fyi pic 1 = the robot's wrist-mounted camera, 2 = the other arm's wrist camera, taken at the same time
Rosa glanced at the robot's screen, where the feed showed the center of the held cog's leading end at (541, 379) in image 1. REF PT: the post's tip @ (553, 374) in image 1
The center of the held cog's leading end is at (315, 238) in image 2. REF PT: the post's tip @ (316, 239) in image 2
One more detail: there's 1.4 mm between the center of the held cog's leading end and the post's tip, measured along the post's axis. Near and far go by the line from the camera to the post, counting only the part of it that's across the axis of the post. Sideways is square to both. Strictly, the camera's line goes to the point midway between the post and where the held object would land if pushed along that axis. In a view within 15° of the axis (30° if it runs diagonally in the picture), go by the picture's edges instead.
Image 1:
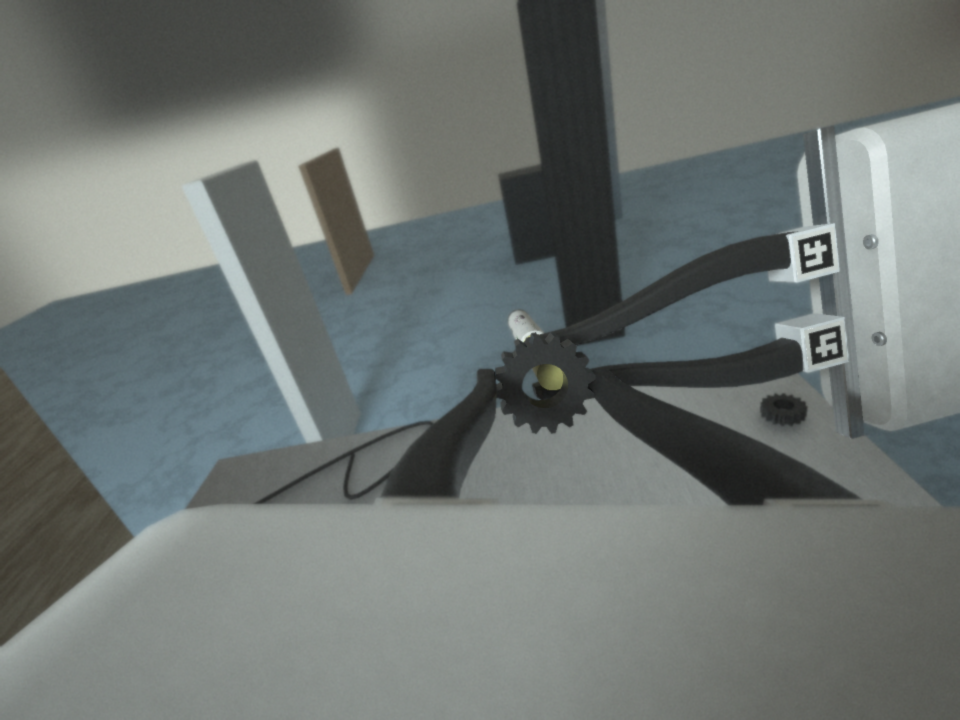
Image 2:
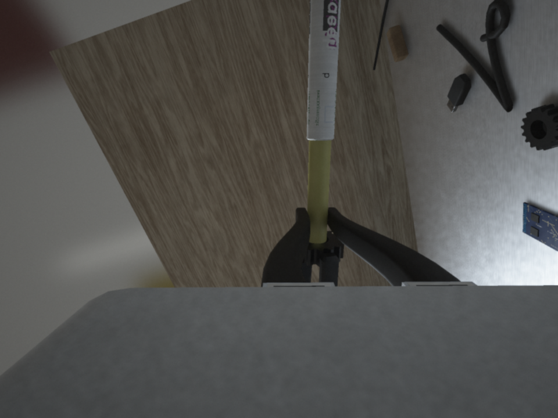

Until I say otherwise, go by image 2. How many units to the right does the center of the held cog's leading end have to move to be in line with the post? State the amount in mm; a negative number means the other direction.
0.3
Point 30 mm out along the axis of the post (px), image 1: (569, 398)
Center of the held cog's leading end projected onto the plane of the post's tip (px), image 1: (541, 378)
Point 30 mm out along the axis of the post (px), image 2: (314, 286)
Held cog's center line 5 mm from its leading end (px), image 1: (543, 382)

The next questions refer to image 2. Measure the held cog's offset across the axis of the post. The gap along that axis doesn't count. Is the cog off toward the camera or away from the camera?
away from the camera

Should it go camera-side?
Yes.
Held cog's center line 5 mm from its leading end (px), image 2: (315, 246)
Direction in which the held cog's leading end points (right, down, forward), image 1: [0.00, -0.20, 0.98]

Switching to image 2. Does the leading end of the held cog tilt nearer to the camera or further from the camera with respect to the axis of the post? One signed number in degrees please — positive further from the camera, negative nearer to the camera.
0
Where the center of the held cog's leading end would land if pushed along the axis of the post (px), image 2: (316, 236)

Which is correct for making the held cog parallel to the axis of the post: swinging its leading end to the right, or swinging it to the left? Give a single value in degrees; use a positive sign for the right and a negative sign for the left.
0
